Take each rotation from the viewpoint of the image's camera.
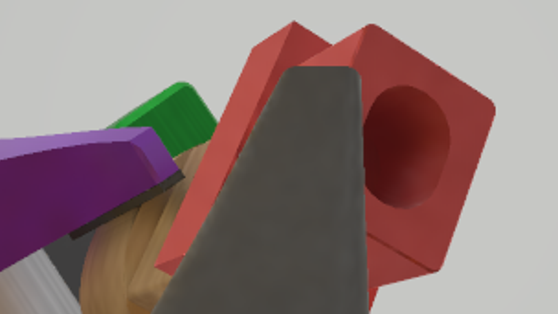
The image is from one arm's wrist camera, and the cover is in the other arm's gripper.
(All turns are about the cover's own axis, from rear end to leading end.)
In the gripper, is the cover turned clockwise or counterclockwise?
counterclockwise
